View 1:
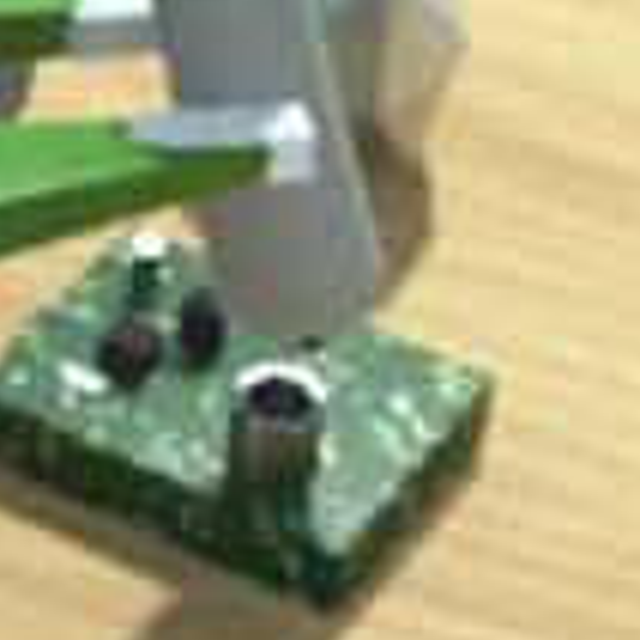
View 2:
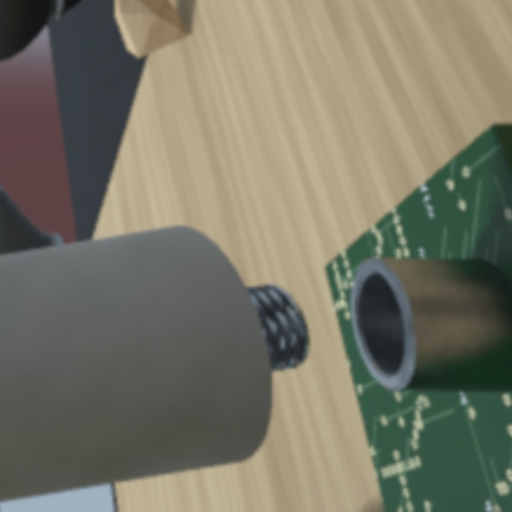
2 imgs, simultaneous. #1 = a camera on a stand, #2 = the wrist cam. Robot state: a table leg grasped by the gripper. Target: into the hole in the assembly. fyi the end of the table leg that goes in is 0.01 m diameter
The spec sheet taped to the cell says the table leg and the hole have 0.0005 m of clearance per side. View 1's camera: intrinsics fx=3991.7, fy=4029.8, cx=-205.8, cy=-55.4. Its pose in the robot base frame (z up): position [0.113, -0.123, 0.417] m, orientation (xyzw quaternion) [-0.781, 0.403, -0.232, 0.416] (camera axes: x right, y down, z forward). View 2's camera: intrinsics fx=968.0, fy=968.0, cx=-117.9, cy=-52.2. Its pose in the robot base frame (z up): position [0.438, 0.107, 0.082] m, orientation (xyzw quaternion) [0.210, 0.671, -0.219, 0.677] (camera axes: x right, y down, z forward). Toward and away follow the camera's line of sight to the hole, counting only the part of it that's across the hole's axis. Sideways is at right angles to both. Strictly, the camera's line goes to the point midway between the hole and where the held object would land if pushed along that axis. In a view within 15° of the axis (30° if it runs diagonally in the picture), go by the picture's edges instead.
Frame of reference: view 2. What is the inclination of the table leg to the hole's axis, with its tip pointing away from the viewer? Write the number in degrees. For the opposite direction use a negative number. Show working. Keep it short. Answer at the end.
If it were straight, the table leg would be seen about 69° from end-on
It's seen about 55° from end-on
Its back end leans 69 - 55 = 14° toward the viewer, so its tip points away from the viewer
So: 14

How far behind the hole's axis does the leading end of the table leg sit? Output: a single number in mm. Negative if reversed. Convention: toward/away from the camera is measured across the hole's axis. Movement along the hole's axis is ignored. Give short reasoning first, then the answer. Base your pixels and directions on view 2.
View 2: tip at (283, 325), hole at (378, 322)
View 1: tip at (311, 334), hole at (279, 396)
Let g be the gap along the axis, d the offset away from view 2's camera, and s the offset downward in view 2
s ≈ 0.4 mm
In view 2 it looks 10.5 mm out along the axis: 0.91 g + 0.42 d = 10.5
In view 1 it looks 3.7 mm across the axis (right is positive): 0.63 d - 0.78 s = 3.7
Solving: g = 8.6 mm, d = 6.4 mm
So: 6.4
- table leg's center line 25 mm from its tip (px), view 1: (281, 213)
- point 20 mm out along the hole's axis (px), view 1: (292, 293)
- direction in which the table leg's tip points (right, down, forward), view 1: [0.26, 0.78, 0.57]
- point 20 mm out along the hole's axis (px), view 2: (204, 320)
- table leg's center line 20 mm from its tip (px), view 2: (137, 349)
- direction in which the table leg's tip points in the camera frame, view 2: [0.96, -0.04, 0.27]
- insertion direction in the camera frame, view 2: [1.00, 0.01, -0.01]
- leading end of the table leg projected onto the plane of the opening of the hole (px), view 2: (354, 326)
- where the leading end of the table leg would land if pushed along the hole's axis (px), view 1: (306, 378)
